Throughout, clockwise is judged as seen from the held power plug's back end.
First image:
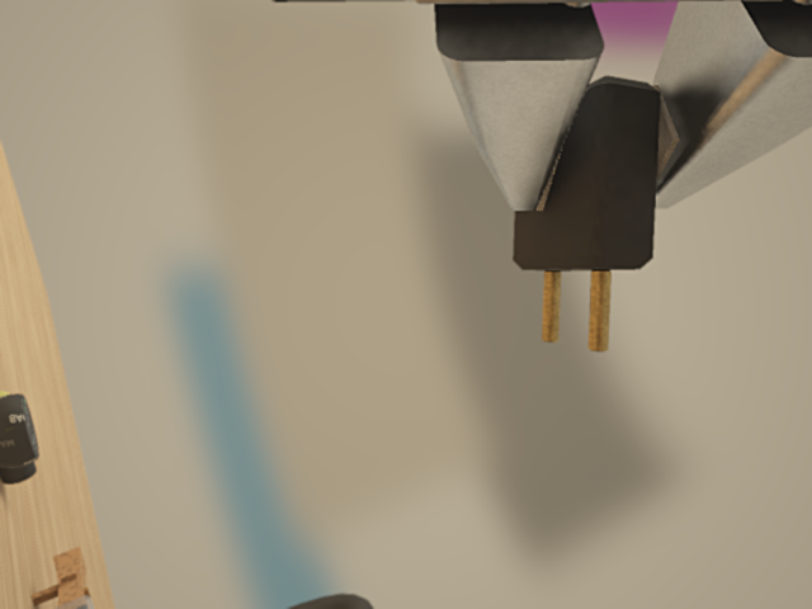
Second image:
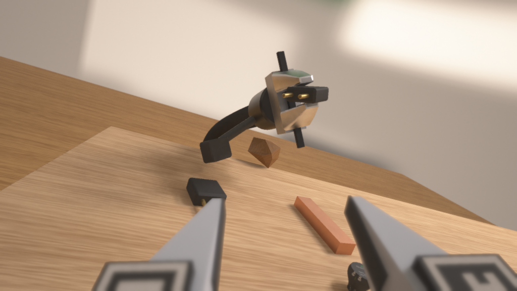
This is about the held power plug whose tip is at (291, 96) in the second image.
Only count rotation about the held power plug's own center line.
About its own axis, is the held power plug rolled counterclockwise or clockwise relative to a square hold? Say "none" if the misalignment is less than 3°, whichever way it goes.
Counterclockwise
